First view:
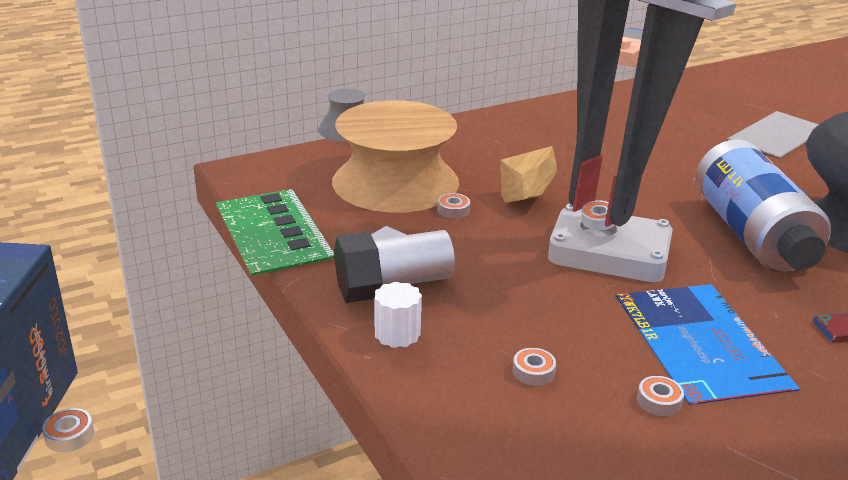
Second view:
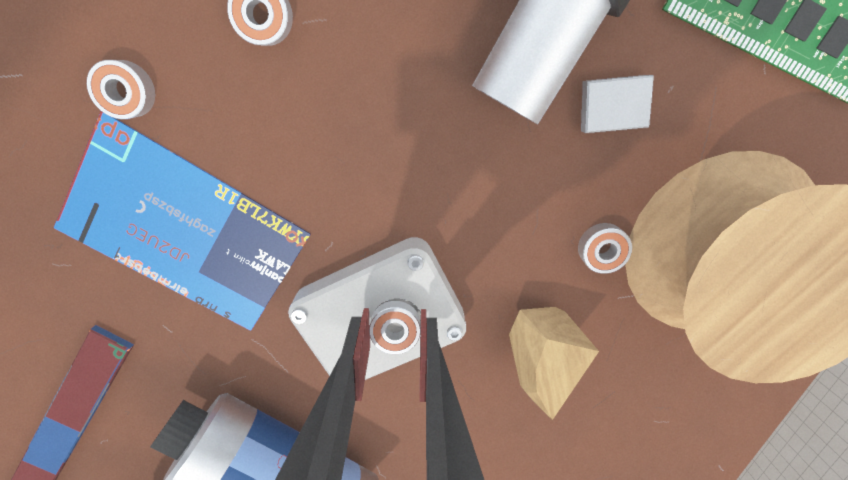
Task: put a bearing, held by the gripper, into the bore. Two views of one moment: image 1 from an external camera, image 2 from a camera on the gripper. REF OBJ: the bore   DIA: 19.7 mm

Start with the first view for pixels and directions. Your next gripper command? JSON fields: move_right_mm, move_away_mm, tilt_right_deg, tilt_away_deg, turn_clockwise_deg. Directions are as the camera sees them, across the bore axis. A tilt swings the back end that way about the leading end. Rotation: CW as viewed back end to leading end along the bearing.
{"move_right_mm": 0.6, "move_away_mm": 2.0, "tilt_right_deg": 4, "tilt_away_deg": 5, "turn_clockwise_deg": 0}
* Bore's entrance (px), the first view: (599, 226)
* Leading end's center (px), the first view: (599, 220)
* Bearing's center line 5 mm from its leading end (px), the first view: (599, 212)
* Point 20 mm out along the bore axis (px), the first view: (603, 195)
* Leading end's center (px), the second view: (395, 323)
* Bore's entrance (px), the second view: (397, 321)
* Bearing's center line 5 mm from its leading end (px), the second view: (395, 329)
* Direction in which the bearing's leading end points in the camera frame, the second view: [-0.03, -0.26, 0.97]
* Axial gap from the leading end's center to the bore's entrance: 5.4 mm
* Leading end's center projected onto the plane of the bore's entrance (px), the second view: (396, 316)
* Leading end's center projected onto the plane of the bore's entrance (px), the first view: (597, 228)
